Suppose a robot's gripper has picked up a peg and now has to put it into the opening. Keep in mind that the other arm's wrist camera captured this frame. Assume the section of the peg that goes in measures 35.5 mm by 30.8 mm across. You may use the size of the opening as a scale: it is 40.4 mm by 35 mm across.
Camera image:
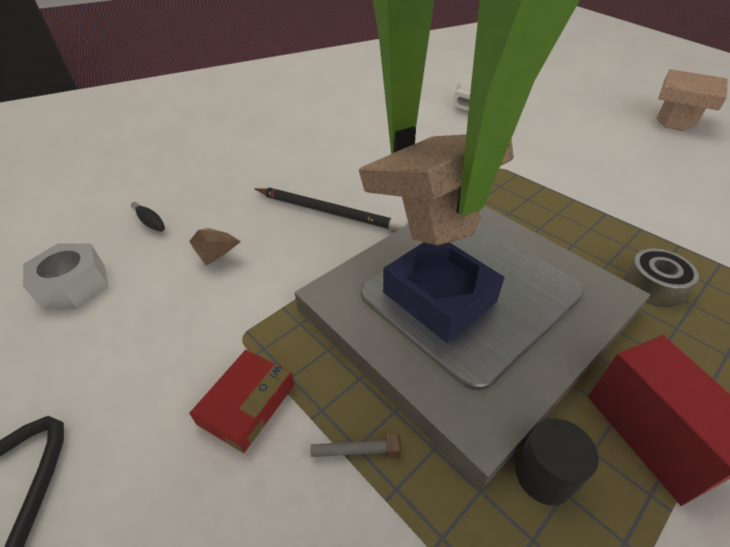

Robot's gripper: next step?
Swing the peg's rear end 19° right and 15° to the near side, pivoting on its bottom. Roll it 3° counterclockwise, as seen from its rear end. Shift the peg 4 mm to the near side. Then push it straight in.
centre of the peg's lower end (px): (446, 230)
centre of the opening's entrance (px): (443, 272)
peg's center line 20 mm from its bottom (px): (439, 192)
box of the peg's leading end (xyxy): [416, 218, 478, 244]
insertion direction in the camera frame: [0.01, 0.71, 0.71]
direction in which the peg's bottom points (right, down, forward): [0.27, 0.87, 0.42]
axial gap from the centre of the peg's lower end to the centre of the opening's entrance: 24 mm
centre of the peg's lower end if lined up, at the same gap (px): (449, 236)
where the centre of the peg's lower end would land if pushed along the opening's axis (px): (441, 266)
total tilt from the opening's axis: 24°
